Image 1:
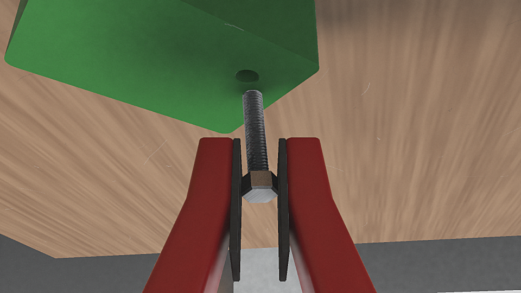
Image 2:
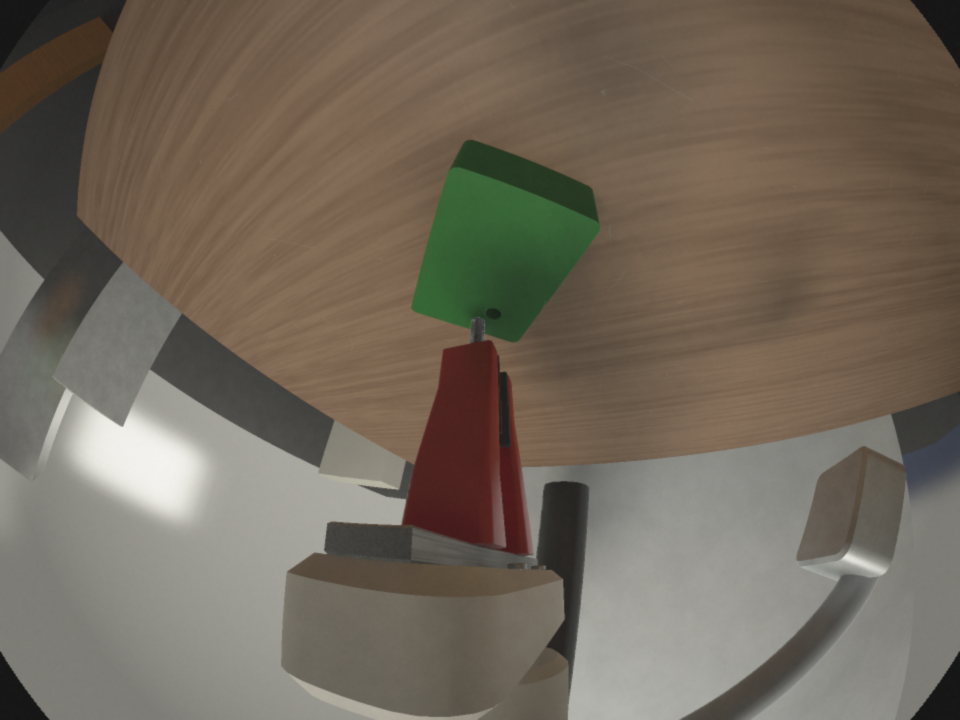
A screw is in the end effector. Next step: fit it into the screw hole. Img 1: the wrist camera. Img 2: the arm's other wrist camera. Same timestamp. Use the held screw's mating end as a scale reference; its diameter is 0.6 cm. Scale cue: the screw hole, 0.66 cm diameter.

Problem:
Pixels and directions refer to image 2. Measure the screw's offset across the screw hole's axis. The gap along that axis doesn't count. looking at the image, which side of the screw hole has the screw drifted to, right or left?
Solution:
left
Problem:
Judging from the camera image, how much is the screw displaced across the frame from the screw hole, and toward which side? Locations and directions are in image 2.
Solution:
6 mm toward the left
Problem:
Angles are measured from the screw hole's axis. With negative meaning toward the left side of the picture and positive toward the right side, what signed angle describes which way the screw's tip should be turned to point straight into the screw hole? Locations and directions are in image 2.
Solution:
+6.2°
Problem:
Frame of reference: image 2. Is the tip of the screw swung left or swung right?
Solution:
It's swung left.
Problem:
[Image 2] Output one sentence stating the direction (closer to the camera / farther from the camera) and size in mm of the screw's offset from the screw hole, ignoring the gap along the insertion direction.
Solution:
The screw is 4 mm farther from the camera.
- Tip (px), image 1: [252, 95]
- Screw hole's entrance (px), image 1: [246, 77]
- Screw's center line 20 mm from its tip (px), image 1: [256, 152]
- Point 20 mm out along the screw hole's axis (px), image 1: [245, 139]
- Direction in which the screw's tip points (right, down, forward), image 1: [-0.07, -0.85, 0.52]
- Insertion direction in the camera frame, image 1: [0.00, -0.89, 0.45]
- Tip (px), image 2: [478, 320]
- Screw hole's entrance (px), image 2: [493, 314]
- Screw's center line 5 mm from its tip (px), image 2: [477, 330]
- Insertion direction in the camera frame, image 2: [0.15, -0.83, 0.53]
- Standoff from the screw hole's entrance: 2 mm
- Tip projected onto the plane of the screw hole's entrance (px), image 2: [478, 317]
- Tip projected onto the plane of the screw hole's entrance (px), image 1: [252, 90]
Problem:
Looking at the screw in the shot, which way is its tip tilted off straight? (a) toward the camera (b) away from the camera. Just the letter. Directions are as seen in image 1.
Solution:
b
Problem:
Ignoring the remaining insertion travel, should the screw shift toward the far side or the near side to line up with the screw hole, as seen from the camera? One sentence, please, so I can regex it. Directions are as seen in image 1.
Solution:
It should shift toward the near side.
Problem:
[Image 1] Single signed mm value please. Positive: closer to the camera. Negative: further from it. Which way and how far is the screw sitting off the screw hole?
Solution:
-7
